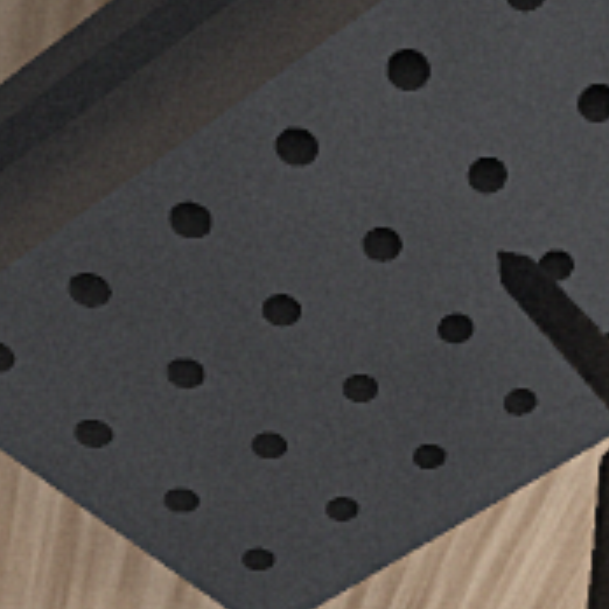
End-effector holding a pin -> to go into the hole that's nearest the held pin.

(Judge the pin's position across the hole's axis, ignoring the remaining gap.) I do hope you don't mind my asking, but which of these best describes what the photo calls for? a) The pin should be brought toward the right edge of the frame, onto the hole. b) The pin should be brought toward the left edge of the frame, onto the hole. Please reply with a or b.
a

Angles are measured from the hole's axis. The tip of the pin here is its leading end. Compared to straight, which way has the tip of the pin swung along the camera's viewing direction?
Away from the camera

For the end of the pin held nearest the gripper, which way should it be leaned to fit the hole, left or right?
left
